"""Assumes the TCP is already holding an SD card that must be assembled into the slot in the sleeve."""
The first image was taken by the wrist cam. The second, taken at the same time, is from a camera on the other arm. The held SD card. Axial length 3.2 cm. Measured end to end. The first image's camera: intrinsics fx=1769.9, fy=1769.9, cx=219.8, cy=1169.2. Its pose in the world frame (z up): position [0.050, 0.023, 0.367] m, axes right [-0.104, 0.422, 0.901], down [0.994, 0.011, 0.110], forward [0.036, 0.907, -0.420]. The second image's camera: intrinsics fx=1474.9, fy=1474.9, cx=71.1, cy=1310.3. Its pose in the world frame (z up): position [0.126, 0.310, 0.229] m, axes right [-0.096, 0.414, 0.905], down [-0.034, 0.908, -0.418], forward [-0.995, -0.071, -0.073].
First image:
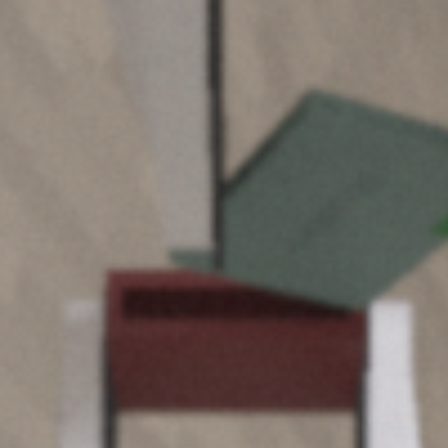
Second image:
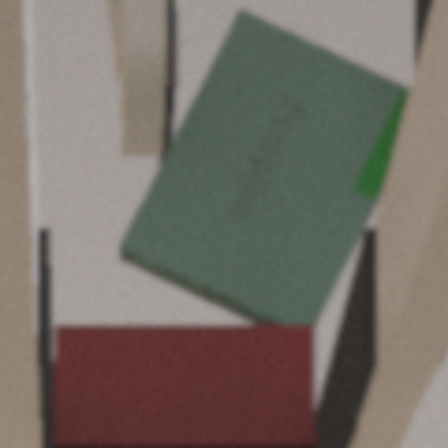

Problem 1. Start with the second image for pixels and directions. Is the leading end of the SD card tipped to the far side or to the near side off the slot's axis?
Near side
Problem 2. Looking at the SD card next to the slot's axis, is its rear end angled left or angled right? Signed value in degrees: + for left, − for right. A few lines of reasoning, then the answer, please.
Leading end at (211, 298)
30 mm back along its center line: (325, 73)
If it were straight, that would be at (211, 45)
The difference has a component of 115.1 px right
At about 8.74 px/mm, that's 115.1 / 8.74 = 13.2 mm
Its rear end leans asin(13.2 / 30) = 26° that way, so its leading end points left
Answer: -26
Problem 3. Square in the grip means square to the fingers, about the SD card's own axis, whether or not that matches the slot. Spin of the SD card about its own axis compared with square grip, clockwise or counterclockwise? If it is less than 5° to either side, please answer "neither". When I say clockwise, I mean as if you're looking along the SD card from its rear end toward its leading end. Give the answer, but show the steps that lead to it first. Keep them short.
Across its leading end, its midline runs from (118, 253) to (305, 343)
Square in the fingers, that would run from (118, 253) to (305, 343)
So it's rolled about 0°
Answer: neither
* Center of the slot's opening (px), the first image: (236, 303)
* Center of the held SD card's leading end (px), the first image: (267, 278)
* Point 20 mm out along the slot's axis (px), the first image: (236, 213)
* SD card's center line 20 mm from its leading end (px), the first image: (360, 191)
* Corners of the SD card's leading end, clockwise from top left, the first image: (167, 244), (363, 292), (363, 311), (167, 264)
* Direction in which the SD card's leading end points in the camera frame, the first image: [-0.43, -0.02, 0.90]
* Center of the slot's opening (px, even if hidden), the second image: (182, 347)
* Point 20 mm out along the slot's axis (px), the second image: (181, 177)
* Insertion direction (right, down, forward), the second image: [0.00, 1.00, -0.03]
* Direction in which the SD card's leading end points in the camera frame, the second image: [-0.44, 0.90, -0.04]
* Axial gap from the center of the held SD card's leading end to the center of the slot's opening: 5.8 mm
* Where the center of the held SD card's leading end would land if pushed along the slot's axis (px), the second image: (212, 347)
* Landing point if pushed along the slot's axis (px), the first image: (266, 302)
